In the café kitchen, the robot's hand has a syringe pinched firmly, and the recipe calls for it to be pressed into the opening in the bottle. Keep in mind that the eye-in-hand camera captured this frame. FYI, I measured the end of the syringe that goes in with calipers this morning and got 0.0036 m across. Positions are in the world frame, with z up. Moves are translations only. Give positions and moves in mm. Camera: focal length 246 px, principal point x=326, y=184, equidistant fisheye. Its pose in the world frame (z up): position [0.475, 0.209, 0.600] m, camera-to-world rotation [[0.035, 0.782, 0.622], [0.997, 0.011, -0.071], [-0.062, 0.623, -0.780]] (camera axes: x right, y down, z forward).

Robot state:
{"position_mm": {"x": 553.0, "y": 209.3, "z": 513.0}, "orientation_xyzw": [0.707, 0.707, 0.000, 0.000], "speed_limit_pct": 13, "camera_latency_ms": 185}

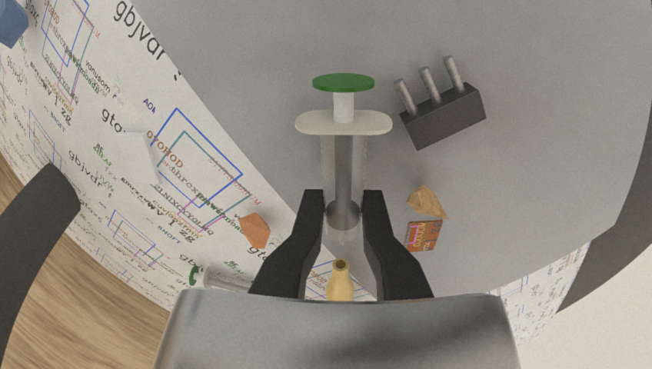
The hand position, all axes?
{"x": 553.0, "y": 209.3, "z": 513.0}
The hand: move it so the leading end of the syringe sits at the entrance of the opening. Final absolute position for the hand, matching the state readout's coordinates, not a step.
{"x": 579.5, "y": 208.5, "z": 510.0}
